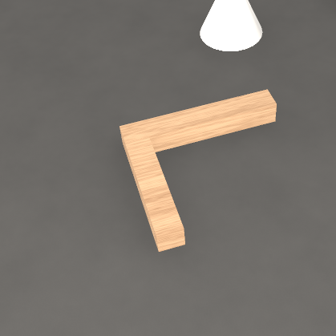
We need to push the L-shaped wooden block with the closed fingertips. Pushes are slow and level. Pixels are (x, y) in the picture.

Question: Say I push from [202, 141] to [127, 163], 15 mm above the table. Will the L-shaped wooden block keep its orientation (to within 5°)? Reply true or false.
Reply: true
